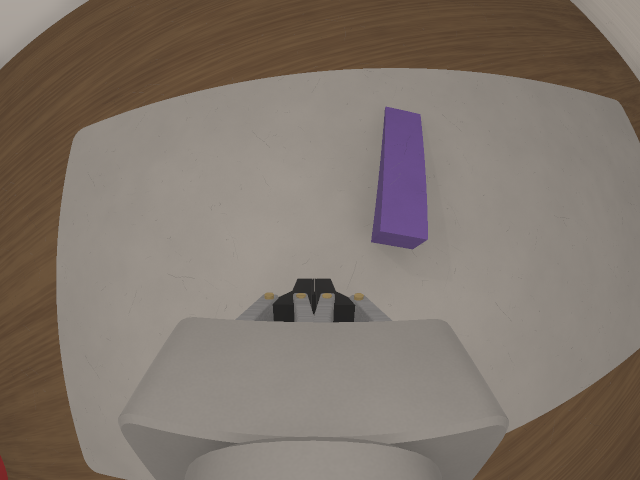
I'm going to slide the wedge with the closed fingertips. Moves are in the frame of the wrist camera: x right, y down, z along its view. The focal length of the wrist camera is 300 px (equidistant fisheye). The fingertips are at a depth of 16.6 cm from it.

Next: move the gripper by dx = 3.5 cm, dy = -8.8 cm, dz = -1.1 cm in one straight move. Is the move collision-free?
Yes.

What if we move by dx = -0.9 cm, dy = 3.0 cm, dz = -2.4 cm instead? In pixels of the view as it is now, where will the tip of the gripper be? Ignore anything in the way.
(295, 363)

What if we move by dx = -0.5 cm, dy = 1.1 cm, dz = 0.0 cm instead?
(305, 315)

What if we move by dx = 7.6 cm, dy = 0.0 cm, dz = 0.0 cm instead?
(442, 294)

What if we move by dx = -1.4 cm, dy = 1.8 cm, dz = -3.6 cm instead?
(281, 350)

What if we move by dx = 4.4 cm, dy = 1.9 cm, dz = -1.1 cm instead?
(394, 333)

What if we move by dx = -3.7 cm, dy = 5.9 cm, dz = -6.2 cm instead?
(228, 448)
